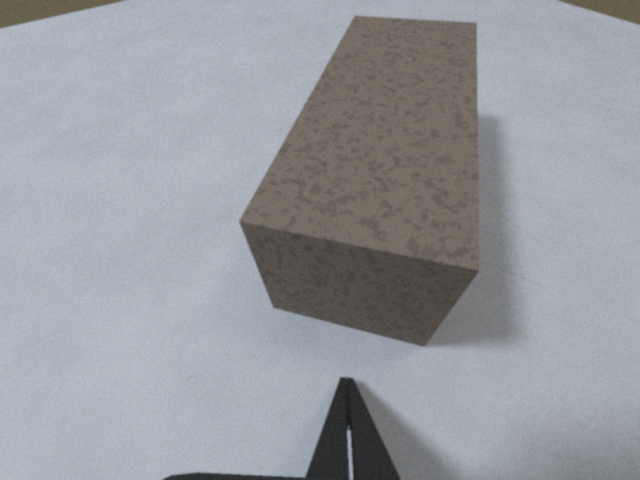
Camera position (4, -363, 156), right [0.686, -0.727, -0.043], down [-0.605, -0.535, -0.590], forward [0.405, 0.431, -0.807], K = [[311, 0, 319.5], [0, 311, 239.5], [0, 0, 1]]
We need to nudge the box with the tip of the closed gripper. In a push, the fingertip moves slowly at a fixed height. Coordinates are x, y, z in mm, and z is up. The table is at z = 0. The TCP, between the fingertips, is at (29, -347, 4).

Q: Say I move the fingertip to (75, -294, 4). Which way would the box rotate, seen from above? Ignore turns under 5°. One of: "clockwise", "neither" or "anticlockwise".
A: clockwise
